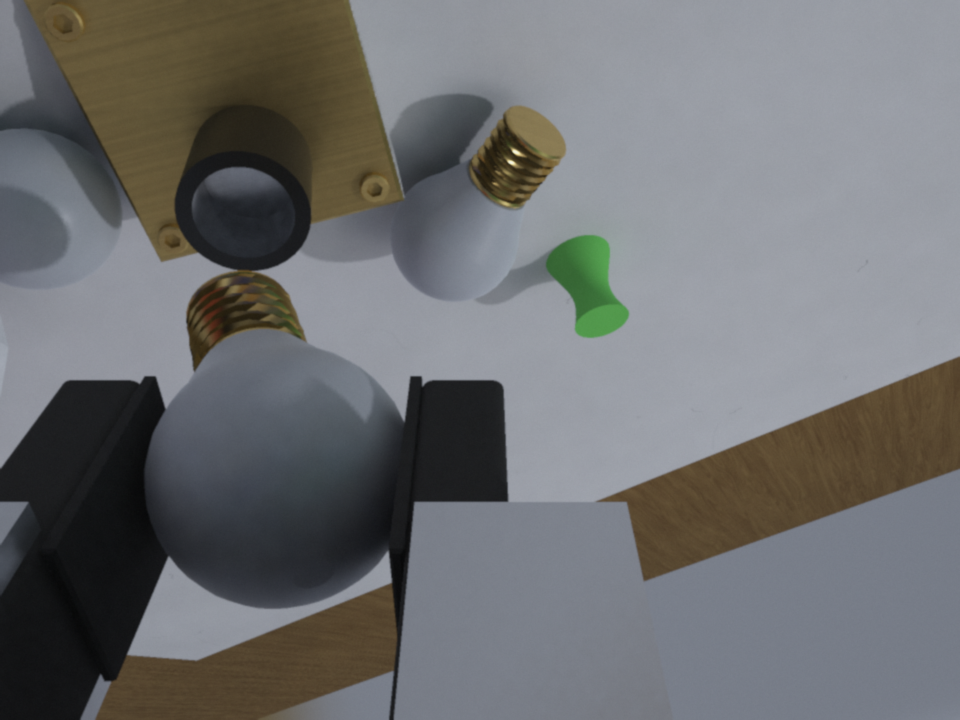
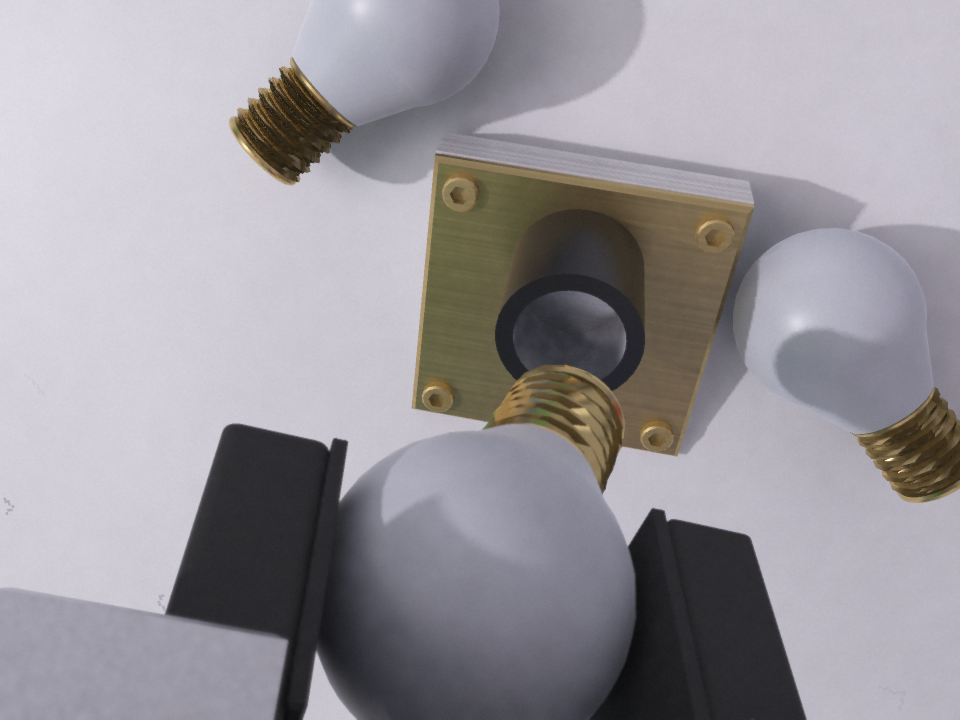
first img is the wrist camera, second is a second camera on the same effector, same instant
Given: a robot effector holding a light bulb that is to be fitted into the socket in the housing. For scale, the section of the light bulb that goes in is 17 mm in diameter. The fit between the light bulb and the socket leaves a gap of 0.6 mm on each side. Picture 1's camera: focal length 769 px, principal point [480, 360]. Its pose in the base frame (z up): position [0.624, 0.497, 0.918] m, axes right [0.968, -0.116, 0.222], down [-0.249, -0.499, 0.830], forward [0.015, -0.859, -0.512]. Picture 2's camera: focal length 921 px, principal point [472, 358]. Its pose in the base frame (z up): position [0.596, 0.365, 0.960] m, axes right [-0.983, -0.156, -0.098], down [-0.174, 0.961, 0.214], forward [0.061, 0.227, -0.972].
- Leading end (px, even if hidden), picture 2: [565, 417]
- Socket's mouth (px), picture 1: [244, 214]
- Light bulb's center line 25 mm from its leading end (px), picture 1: [268, 412]
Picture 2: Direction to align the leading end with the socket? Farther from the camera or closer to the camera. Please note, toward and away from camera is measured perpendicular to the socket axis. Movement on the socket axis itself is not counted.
Farther
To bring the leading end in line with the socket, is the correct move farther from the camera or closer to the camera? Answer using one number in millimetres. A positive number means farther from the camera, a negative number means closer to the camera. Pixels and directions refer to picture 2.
4.4
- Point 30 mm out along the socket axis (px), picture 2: [555, 458]
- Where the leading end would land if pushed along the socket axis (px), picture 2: [576, 317]
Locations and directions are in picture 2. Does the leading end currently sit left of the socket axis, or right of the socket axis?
Right
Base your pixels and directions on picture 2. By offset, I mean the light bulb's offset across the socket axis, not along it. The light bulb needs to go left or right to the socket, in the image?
Left
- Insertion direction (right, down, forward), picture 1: [-0.17, -0.59, 0.79]
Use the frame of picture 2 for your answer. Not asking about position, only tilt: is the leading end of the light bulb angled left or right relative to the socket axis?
Right
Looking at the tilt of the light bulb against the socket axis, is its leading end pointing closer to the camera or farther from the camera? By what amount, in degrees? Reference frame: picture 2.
6° farther
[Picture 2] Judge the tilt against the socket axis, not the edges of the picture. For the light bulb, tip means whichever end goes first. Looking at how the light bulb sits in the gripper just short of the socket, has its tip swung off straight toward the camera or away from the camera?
Its tip has swung 6° away from the camera.
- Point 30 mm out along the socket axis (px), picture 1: [229, 300]
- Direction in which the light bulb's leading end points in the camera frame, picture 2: [0.34, -0.42, 0.84]
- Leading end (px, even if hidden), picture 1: [239, 313]
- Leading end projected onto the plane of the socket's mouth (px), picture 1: [251, 235]
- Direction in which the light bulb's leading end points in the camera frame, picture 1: [-0.38, -0.59, 0.71]
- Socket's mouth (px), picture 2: [569, 340]
